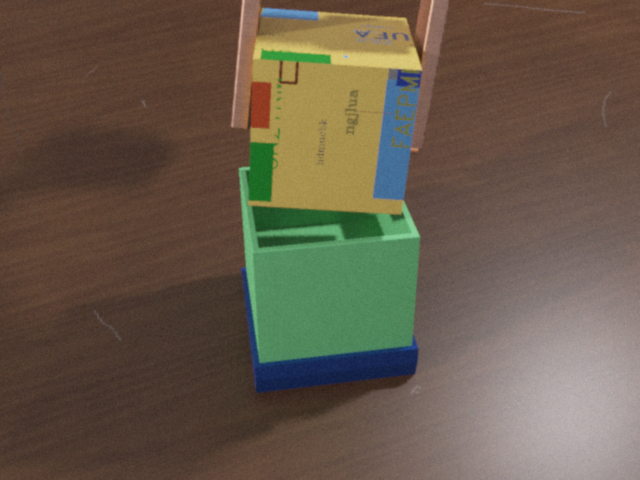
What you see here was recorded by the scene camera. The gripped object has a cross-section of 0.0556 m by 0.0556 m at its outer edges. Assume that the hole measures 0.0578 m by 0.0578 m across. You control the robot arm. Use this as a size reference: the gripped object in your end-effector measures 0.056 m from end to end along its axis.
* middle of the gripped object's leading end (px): (324, 175)
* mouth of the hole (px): (323, 199)
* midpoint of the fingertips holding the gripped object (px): (326, 129)
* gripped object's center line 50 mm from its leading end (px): (334, 51)
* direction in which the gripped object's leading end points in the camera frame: [-0.07, 0.85, 0.53]
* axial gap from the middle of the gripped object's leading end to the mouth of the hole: 12 mm
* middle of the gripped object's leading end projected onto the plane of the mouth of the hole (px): (324, 200)
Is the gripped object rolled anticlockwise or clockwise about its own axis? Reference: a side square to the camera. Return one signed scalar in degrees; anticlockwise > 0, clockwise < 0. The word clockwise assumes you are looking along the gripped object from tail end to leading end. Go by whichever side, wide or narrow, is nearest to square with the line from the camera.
3
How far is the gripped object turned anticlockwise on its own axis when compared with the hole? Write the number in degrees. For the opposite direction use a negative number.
-9
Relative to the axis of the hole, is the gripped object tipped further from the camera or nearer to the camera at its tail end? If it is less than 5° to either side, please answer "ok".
ok
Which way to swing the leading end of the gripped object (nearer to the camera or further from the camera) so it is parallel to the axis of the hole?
further
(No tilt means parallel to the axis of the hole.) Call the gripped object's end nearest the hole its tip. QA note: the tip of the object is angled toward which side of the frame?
Left
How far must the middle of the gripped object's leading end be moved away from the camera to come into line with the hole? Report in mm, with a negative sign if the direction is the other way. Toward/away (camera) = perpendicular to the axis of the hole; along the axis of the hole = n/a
1
